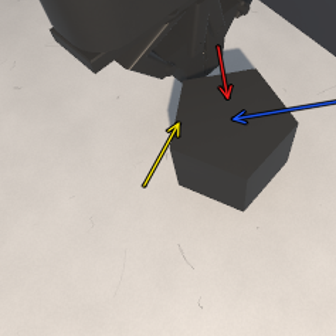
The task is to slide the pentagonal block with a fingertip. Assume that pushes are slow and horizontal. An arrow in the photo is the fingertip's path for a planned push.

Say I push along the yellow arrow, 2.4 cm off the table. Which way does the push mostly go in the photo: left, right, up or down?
up

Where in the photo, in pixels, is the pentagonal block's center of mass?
[230, 138]

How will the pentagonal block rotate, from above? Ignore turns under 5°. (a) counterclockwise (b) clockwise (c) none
b
